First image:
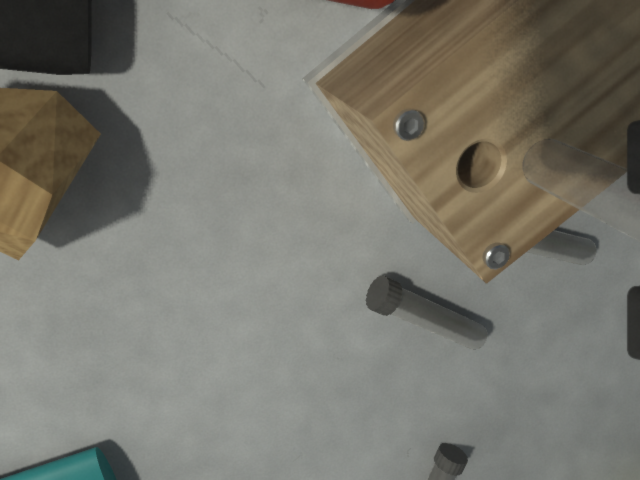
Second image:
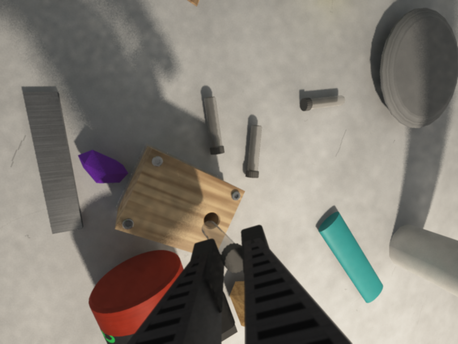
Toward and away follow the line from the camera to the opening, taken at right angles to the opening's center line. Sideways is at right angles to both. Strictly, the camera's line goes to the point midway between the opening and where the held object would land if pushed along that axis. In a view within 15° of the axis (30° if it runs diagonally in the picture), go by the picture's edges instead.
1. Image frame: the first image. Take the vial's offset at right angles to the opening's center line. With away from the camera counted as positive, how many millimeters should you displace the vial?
-1 mm

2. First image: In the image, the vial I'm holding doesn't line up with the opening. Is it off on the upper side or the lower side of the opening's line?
upper
